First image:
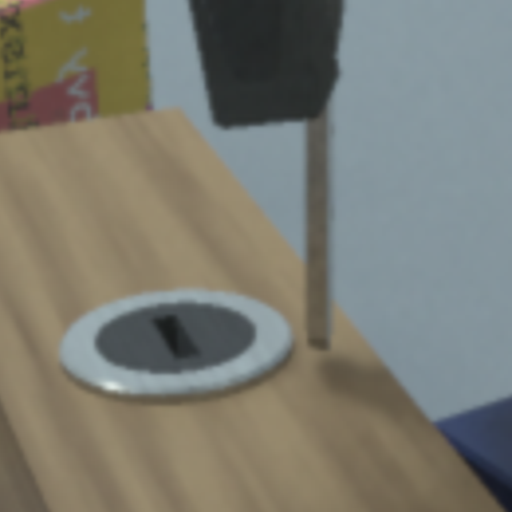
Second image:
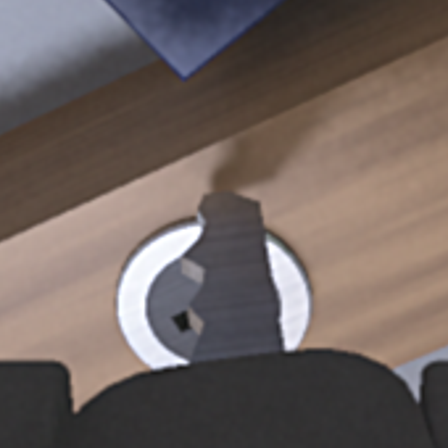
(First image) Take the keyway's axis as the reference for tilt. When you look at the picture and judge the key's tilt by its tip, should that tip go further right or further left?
The tip should go further right.
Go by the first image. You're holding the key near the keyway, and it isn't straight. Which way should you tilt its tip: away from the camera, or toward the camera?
toward
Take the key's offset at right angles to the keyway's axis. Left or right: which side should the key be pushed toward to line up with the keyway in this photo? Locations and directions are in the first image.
left
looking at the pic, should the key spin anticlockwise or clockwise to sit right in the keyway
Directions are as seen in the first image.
anticlockwise
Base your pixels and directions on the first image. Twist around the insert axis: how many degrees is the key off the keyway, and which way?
22°, clockwise
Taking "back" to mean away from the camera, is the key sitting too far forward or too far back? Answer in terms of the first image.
too far forward
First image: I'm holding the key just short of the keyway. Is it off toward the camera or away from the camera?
It's off toward the camera.
